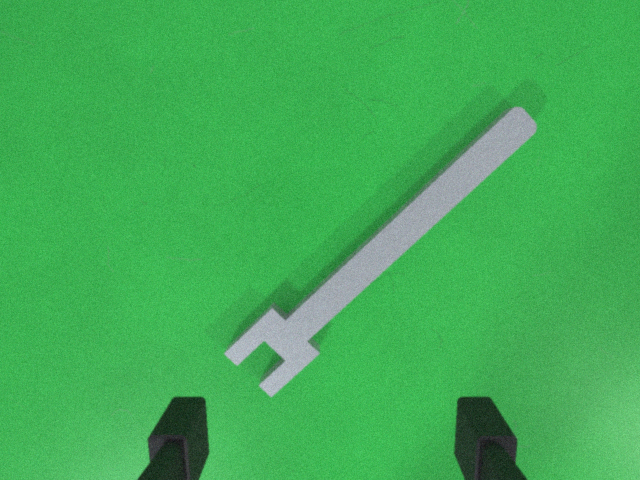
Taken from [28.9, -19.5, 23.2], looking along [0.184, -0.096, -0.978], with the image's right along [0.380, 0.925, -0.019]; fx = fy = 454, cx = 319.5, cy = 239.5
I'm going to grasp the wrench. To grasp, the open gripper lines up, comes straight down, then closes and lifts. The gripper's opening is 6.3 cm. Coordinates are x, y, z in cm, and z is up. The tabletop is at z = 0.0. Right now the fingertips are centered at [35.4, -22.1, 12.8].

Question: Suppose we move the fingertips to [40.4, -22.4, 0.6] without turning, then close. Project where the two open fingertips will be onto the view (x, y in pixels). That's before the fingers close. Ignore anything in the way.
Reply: [302, 366] and [418, 366]

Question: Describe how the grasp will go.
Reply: A finger hits the wrench on the way in.

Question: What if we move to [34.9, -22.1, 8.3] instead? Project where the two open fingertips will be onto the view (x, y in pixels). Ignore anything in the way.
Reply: [235, 336] and [415, 335]

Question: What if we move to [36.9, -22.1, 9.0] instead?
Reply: [255, 393] and [438, 393]

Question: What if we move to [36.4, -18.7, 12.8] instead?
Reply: [348, 414] and [599, 415]

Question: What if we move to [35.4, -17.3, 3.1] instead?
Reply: [359, 261] and [498, 260]
